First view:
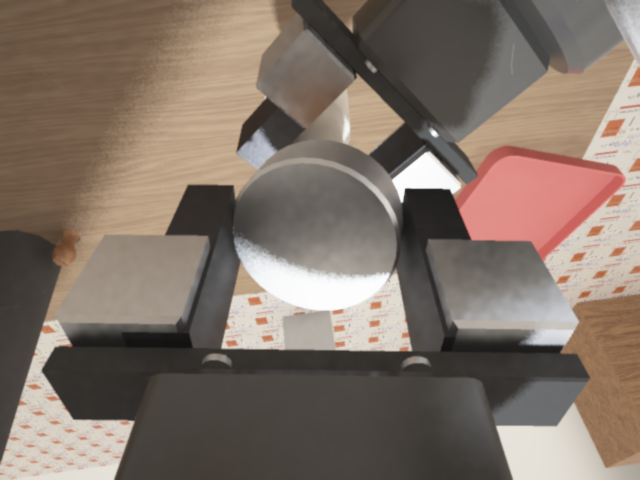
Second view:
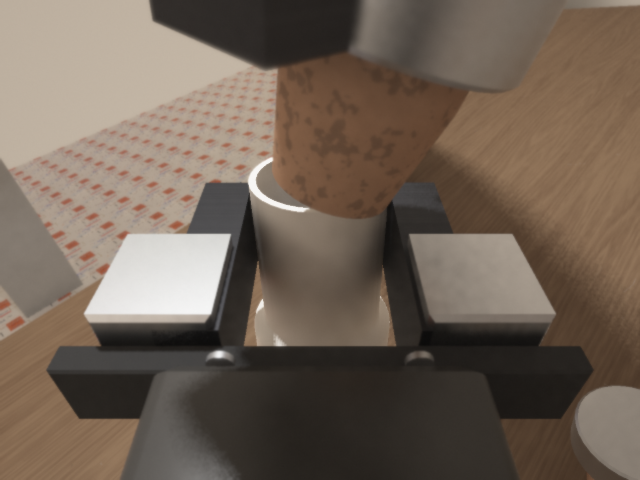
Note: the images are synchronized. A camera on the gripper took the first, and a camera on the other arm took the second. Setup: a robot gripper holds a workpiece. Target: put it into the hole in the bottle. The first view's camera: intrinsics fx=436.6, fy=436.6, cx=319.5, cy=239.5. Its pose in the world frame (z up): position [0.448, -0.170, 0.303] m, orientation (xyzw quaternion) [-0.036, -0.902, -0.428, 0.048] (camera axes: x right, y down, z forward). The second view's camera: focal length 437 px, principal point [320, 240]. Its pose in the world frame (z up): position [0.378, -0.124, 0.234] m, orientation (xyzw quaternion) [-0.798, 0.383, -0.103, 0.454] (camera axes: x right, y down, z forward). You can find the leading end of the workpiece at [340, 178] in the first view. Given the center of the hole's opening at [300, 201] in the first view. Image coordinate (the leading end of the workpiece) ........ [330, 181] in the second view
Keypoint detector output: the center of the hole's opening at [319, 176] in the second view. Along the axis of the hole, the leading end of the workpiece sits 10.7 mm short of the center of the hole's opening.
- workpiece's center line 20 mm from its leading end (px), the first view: [329, 202]
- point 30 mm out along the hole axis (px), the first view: [296, 257]
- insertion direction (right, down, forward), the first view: [0.01, -0.70, 0.71]
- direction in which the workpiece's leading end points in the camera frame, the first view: [0.20, -0.49, 0.85]
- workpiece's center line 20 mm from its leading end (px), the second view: [366, 85]
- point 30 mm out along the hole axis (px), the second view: [316, 52]
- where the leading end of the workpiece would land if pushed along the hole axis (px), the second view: [331, 226]
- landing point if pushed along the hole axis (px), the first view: [339, 160]

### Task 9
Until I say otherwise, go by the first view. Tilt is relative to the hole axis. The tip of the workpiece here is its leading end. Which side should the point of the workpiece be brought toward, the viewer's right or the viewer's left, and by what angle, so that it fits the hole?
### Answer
The viewer's left, 11°

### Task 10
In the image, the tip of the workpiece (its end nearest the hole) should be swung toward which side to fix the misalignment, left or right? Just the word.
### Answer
left

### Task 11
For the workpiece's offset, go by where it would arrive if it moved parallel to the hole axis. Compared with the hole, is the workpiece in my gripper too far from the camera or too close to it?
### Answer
It's too close to the camera.

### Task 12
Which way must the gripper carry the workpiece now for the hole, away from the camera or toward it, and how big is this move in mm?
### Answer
Away from the camera, 19.3 mm.

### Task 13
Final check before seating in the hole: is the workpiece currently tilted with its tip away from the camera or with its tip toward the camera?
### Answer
It is tilted with its tip 14° away from the camera.

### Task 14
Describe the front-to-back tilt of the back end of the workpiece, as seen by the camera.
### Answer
Leaning toward the camera
